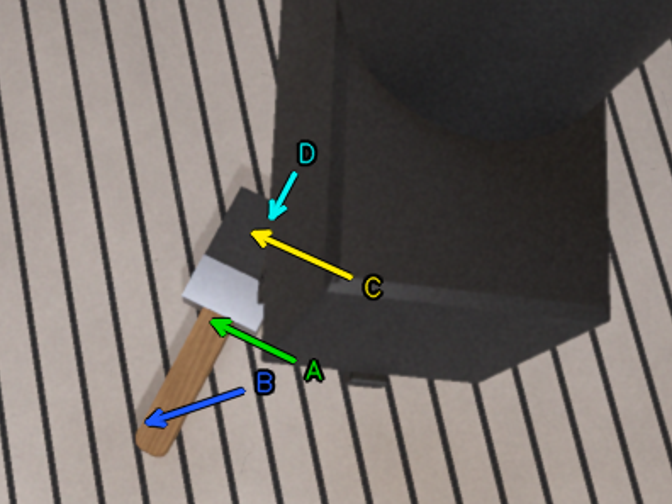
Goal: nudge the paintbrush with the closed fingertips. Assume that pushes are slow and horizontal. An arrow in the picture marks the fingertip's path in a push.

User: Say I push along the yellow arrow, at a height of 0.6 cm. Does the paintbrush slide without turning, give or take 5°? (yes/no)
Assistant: no
